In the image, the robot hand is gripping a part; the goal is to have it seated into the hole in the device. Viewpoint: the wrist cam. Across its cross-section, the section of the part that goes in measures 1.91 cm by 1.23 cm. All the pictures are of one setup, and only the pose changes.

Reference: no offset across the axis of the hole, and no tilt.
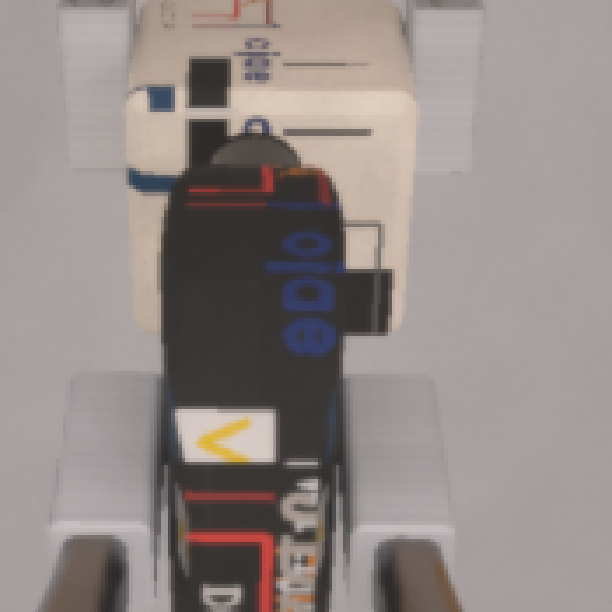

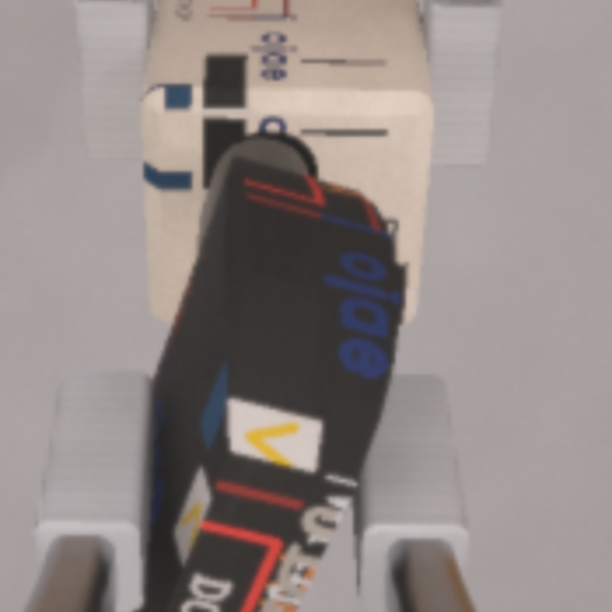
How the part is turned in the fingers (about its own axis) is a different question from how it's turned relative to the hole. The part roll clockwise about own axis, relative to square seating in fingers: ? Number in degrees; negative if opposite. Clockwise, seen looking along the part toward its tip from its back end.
17
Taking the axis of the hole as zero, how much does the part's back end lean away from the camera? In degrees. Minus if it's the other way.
-3
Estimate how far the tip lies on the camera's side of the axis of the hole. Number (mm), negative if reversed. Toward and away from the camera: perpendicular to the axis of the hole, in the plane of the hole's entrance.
0.1
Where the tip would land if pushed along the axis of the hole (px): [253, 192]
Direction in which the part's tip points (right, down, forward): [0.01, -0.58, 0.82]

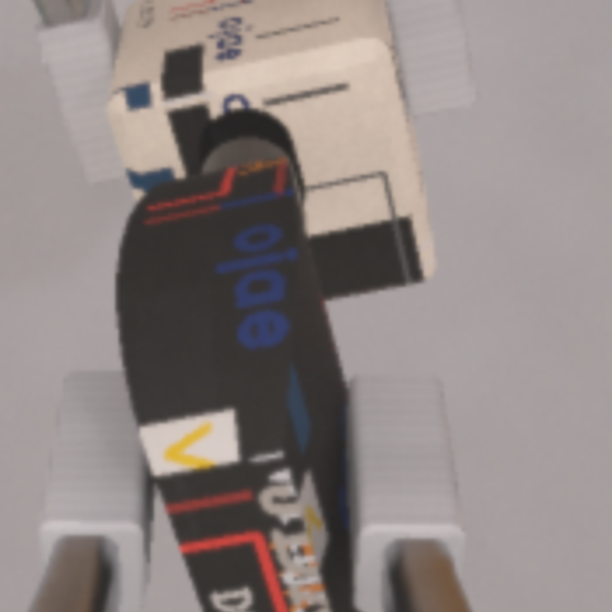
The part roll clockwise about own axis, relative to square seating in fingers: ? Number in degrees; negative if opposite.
-14
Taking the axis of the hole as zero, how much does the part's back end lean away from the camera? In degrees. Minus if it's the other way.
0
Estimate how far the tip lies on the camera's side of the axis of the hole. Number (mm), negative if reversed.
-2.2
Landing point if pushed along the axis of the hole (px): [254, 186]
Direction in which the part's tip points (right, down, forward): [0.01, -0.58, 0.82]

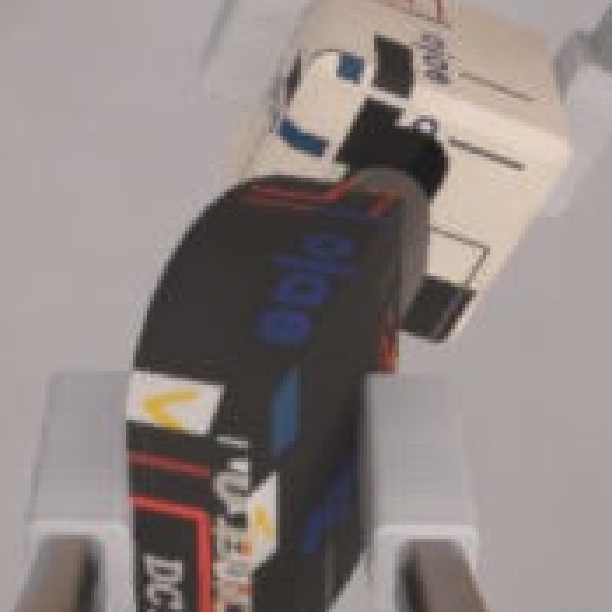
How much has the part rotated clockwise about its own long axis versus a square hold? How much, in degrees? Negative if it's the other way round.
-1
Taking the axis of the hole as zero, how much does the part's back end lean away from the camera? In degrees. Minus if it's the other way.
-10
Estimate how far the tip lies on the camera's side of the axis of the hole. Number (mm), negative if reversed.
-1.8
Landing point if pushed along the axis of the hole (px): [384, 197]
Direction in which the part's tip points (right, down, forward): [0.35, -0.48, 0.80]

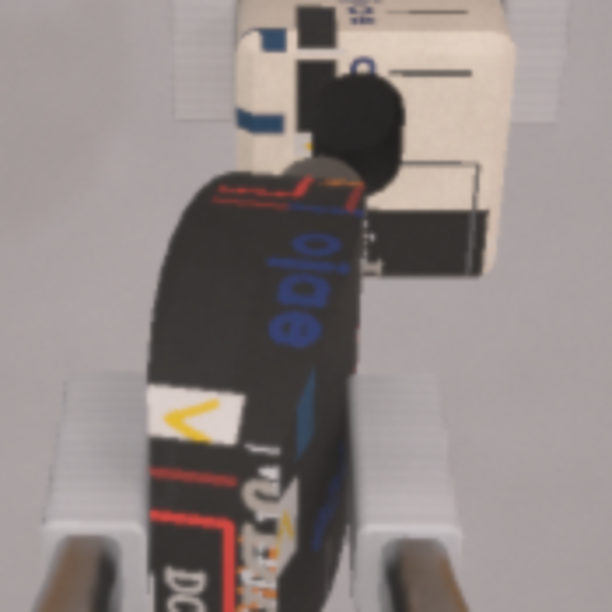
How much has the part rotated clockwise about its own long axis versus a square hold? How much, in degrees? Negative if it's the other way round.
0
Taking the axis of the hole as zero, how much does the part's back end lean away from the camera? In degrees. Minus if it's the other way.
-2
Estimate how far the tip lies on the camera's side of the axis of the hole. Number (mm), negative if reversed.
-4.4
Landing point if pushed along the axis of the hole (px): [317, 169]
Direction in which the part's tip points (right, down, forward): [0.19, -0.52, 0.83]

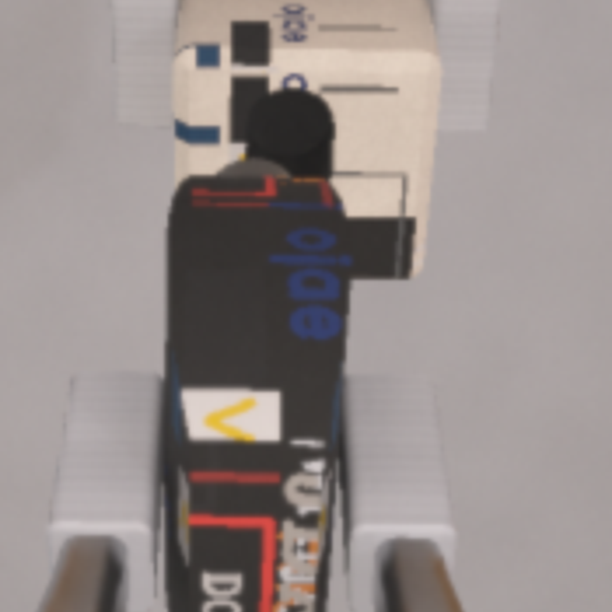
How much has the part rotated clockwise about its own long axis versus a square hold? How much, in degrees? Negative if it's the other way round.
1
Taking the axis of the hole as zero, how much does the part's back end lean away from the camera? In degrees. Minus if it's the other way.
-4
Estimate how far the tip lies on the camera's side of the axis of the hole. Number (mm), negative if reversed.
0.7
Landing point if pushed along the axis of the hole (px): [251, 144]
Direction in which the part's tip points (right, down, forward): [0.00, -0.52, 0.86]

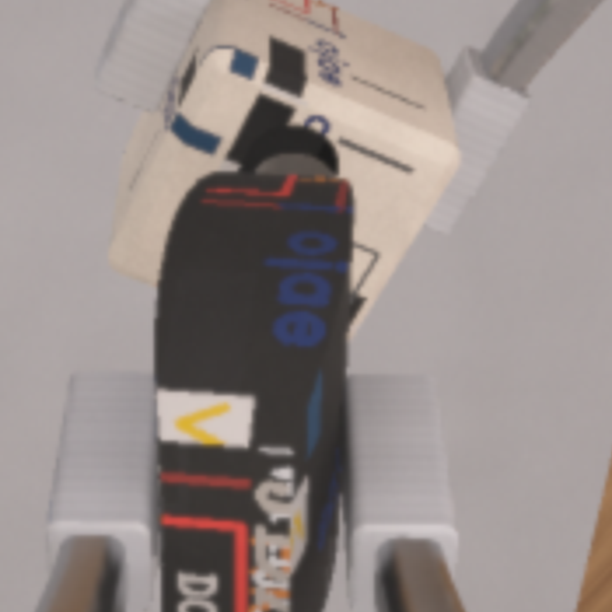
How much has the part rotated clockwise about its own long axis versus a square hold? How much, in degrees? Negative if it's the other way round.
0
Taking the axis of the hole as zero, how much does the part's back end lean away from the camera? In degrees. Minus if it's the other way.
-3
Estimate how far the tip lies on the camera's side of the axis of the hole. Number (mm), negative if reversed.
-1.1
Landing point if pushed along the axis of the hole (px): [294, 192]
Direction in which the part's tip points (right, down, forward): [0.12, -0.53, 0.84]

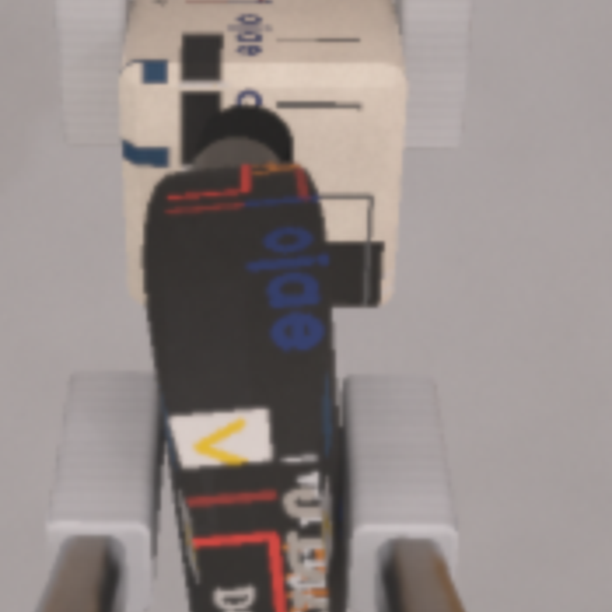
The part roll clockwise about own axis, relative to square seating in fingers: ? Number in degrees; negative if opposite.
-5
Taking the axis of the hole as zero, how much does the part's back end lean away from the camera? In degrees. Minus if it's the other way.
0
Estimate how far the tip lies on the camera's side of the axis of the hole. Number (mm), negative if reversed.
-1.5
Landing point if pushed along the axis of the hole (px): [238, 178]
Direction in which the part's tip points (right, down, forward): [-0.03, -0.58, 0.82]
